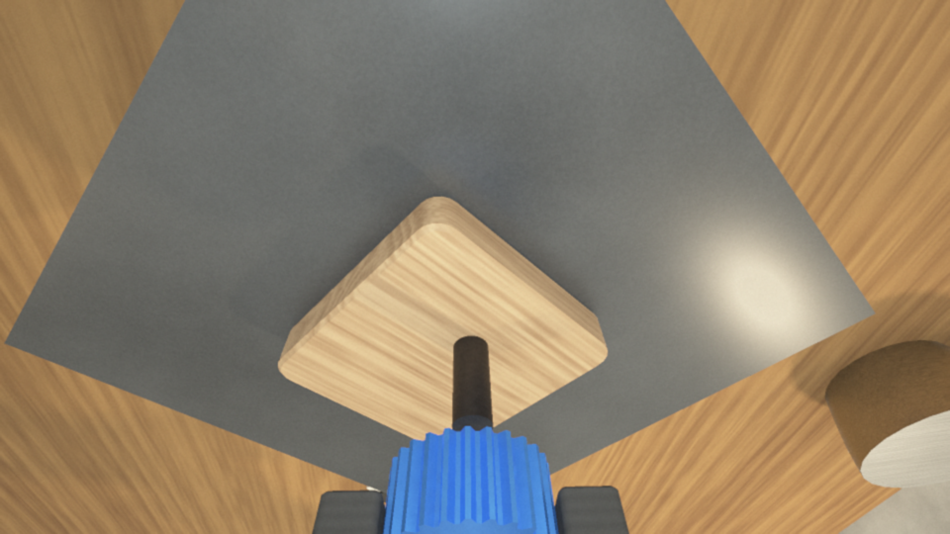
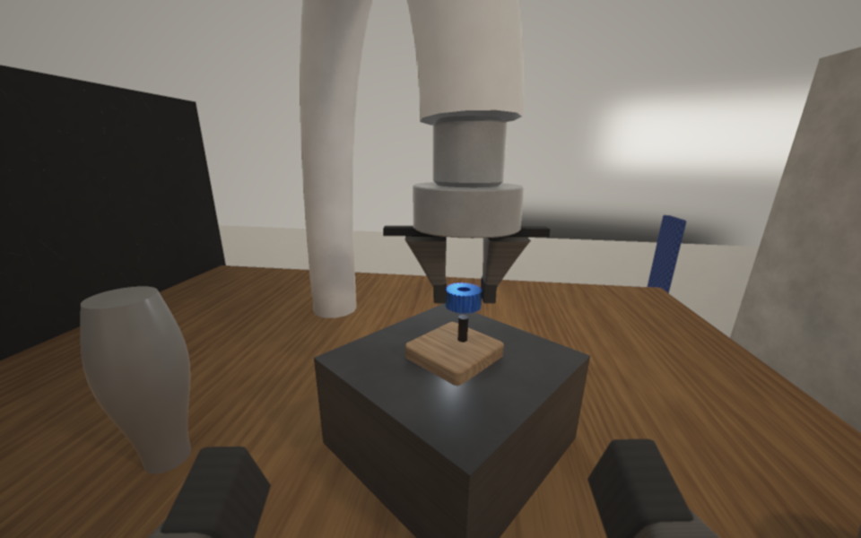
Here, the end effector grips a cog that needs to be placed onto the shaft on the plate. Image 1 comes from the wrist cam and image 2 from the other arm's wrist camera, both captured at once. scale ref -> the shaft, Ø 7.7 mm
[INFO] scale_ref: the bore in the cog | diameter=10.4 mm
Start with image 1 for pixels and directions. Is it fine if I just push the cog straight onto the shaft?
Yes. It's lined up and straight, so slide it straight on.
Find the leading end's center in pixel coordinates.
(469, 471)
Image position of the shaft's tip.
(472, 427)
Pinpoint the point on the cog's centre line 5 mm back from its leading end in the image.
(470, 500)
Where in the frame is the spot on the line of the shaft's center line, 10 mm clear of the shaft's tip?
(473, 479)
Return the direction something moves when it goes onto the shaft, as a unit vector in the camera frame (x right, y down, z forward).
[-0.03, -0.62, 0.78]
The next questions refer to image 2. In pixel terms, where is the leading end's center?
(463, 306)
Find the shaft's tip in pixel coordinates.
(463, 316)
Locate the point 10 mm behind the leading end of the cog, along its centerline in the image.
(463, 294)
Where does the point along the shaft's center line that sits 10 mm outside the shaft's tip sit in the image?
(464, 304)
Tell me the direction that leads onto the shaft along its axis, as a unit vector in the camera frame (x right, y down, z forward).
[-0.02, 0.95, 0.33]
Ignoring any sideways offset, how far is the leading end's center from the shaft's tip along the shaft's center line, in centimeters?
0.86 cm
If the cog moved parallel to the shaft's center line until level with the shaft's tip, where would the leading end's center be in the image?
(462, 316)
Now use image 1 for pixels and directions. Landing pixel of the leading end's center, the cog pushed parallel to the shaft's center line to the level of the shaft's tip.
(469, 426)
